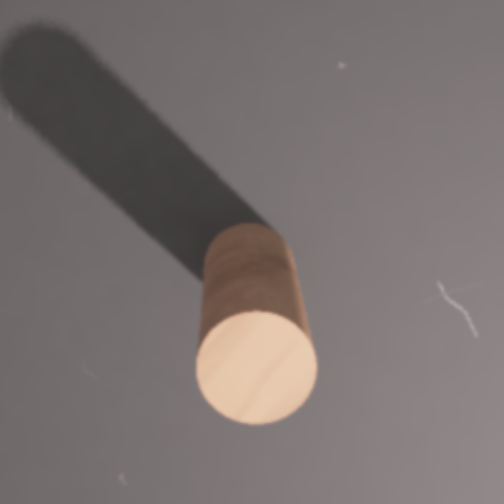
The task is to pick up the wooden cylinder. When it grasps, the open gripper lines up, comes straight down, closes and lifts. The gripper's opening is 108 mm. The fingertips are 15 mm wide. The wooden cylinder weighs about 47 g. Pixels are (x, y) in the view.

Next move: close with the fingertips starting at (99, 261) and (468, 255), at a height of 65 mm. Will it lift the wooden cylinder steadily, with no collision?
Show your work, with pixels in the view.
Way in: clear.
The fingers overlap it by 31 mm from their tips.
They only catch its edge, so the first finger pushes it aside.
Answer: No.
